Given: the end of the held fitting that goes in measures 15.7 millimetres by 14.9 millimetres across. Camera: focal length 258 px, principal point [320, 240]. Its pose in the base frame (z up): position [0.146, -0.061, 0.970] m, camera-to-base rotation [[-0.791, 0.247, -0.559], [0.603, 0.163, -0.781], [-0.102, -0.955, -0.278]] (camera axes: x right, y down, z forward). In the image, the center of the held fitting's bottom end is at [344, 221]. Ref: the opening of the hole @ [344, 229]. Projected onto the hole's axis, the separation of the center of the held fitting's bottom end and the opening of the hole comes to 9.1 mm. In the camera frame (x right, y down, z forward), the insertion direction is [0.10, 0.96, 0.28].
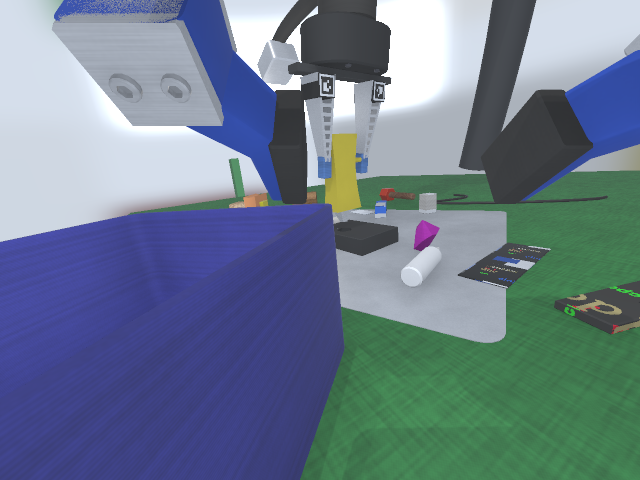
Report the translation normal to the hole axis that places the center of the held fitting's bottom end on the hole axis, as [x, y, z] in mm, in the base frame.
[0.0, 0.0, 0.0]
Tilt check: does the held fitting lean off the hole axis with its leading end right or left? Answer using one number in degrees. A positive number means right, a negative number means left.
0
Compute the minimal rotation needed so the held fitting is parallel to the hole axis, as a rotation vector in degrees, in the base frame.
[0, 0, 0]
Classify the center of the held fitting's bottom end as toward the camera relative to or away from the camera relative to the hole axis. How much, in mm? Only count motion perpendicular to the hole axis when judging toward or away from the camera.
Hard to tell from this view: somewhere between 12 mm toward and 6 mm away. A closer look or another angle would help.
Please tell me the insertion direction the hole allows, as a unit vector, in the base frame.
[0.00, 0.00, -1.00]
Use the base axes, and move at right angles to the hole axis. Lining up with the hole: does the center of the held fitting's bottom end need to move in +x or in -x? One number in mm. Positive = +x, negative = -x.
0
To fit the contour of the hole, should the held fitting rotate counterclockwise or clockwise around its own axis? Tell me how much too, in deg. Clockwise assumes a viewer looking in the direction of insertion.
Unclear from this view: probably between 28 degrees clockwise and 4 degrees counterclockwise. A closer look or another angle would help.
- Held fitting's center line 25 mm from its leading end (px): [342, 197]
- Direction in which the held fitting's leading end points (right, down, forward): [0.10, 0.96, 0.28]
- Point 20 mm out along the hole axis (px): [343, 211]
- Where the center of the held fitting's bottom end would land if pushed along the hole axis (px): [344, 229]
